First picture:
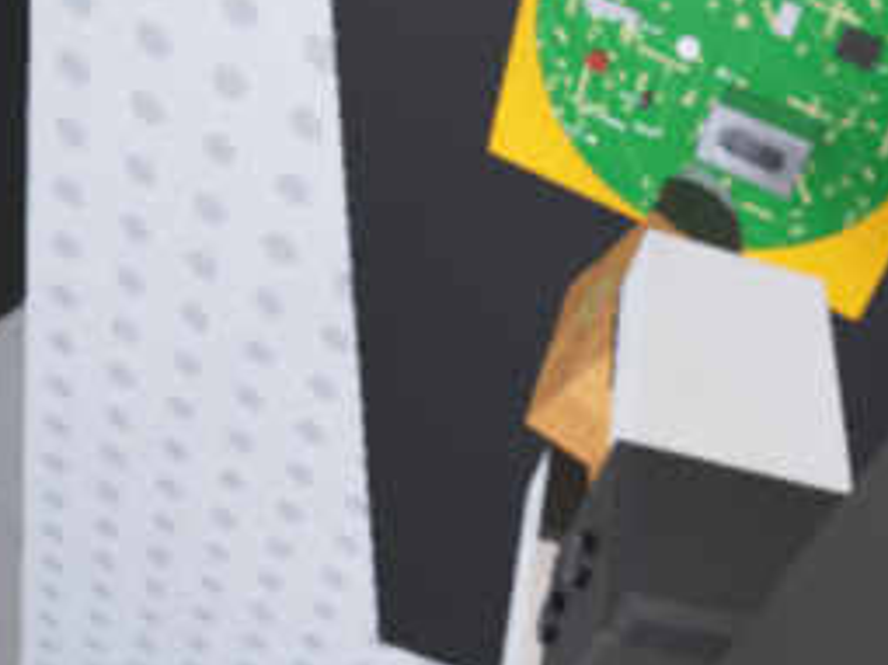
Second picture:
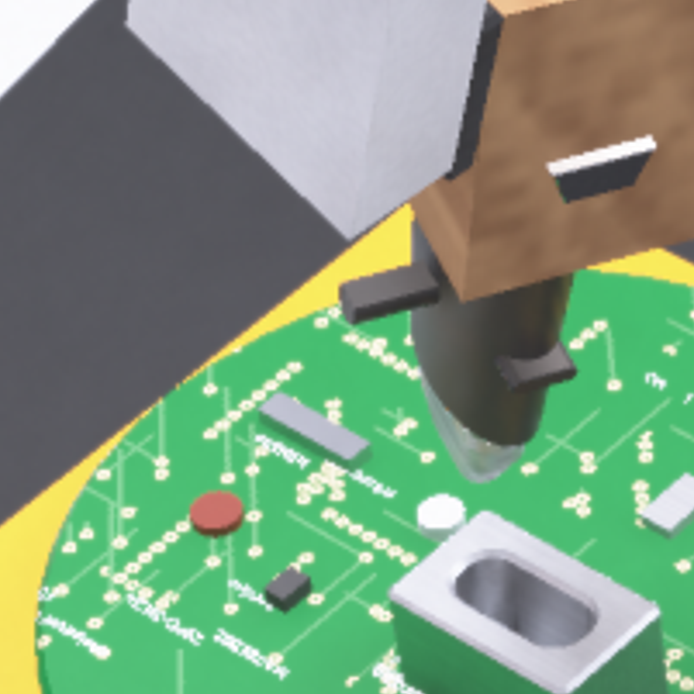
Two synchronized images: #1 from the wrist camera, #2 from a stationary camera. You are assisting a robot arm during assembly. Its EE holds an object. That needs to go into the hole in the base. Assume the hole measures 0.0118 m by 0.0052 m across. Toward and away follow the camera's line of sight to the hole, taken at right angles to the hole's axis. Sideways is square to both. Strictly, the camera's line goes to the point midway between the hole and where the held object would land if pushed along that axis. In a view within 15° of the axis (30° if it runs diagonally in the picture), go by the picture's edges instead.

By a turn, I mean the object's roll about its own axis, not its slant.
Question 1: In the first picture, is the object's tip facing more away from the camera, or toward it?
Away
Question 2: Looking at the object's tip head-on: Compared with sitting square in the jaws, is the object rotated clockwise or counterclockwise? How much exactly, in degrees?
Counterclockwise, 21°
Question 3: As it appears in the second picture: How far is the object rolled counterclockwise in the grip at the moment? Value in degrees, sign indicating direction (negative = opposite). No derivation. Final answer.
-21
